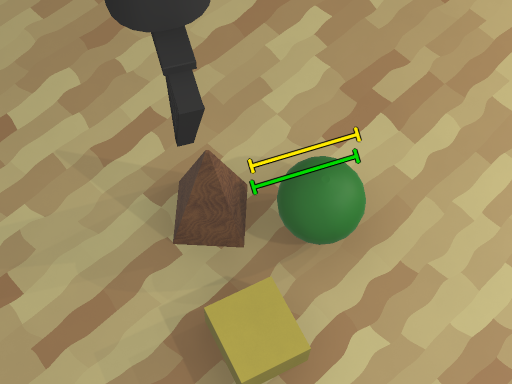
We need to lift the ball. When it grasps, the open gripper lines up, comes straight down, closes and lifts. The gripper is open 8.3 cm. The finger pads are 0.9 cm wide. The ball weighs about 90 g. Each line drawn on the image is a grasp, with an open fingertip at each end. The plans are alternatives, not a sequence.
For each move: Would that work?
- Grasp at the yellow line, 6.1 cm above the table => No
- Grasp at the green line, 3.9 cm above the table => No
